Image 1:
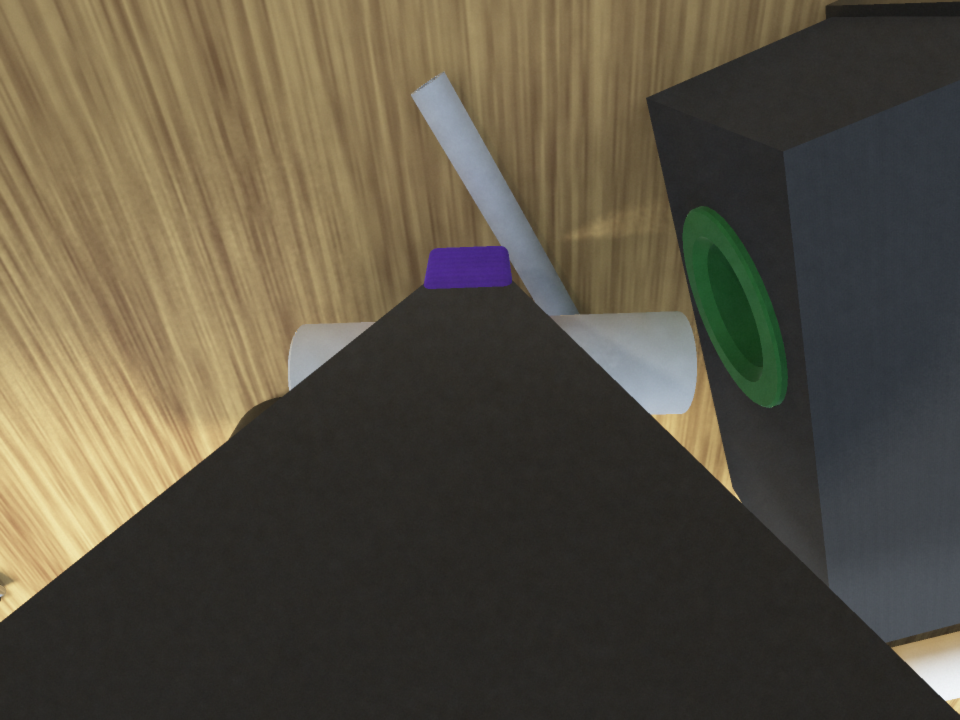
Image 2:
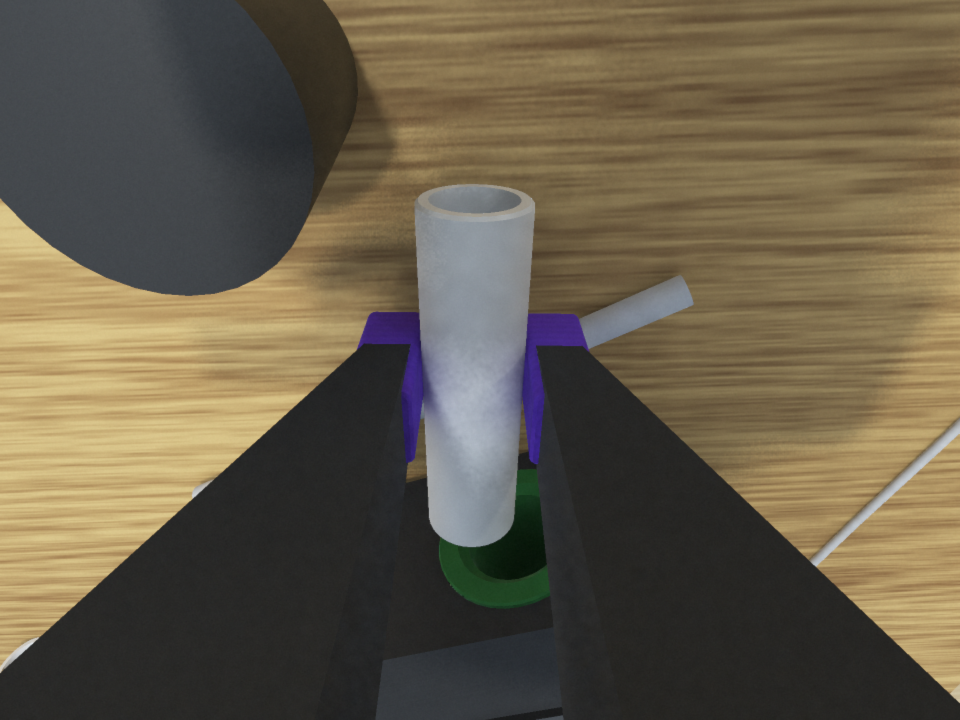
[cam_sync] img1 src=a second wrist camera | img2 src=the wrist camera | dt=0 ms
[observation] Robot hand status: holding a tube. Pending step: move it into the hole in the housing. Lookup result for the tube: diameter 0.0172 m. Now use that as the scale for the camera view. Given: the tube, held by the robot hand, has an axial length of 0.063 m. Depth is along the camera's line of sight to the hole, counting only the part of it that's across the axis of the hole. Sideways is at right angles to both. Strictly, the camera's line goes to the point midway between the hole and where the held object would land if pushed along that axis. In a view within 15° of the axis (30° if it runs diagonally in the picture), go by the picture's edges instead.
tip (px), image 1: [678, 362]
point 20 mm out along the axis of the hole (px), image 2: [482, 466]
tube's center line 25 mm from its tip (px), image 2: [472, 414]
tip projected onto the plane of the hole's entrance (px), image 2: [486, 540]
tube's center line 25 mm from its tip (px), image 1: [529, 367]
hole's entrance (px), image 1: [724, 309]
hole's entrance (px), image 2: [512, 529]
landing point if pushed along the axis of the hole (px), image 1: [733, 342]
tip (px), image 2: [471, 512]
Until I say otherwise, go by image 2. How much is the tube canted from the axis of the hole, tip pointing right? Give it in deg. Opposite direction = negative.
-20
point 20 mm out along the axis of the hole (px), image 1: [606, 353]
